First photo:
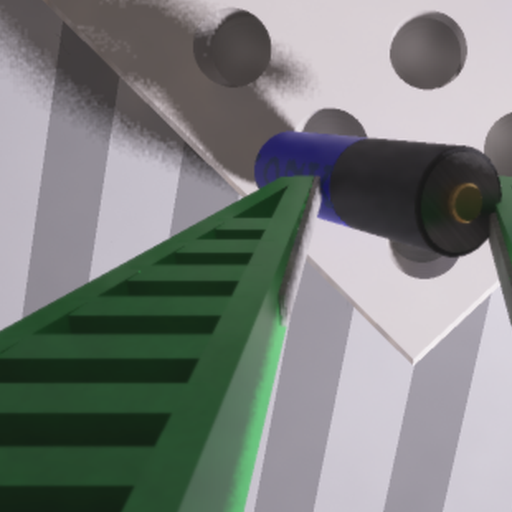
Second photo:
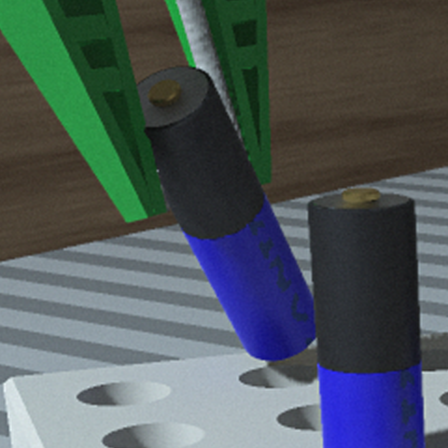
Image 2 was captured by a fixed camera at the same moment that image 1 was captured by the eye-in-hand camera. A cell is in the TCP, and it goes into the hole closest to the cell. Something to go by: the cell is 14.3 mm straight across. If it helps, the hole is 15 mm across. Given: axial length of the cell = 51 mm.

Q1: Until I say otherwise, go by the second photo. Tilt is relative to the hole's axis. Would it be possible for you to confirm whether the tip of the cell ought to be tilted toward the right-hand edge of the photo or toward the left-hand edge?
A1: It ought to be tilted toward the left-hand edge.
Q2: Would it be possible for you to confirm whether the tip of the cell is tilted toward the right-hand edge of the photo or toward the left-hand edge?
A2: It is tilted toward the right-hand edge.
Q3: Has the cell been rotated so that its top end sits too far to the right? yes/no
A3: no
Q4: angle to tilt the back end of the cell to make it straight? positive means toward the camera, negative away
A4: -31°
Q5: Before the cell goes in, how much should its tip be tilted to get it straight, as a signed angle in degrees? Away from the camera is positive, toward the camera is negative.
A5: -31°
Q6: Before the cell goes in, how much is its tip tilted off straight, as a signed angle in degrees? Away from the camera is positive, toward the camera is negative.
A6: +31°
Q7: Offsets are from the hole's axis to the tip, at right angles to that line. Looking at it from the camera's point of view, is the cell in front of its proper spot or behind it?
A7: behind
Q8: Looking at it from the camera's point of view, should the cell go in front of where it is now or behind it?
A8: front
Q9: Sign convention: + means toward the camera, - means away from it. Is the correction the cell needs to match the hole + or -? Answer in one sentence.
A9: The correction is +.
